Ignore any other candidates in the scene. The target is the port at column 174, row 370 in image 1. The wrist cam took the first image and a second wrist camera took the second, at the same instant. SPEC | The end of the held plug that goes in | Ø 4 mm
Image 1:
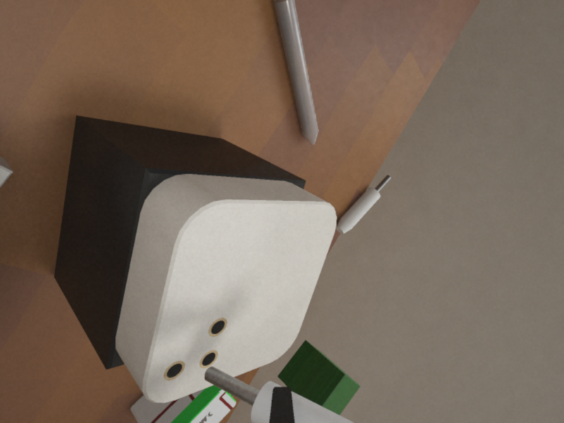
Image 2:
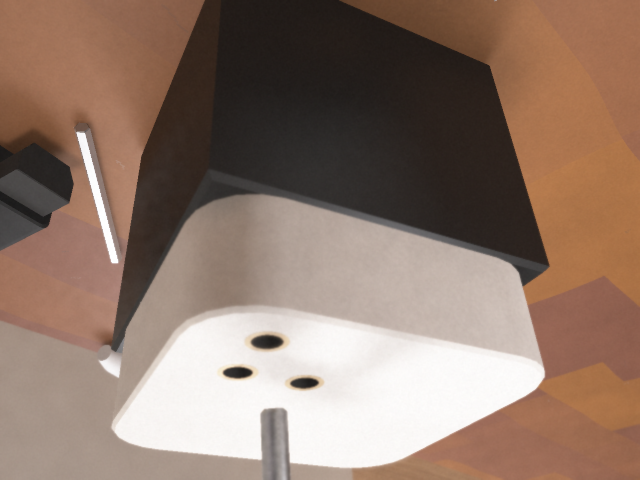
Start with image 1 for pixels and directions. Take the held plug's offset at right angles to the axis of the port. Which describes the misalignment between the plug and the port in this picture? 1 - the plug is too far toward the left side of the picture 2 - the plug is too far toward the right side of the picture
2
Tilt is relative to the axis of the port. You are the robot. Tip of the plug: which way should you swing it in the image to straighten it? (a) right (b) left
a
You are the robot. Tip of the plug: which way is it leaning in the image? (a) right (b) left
b
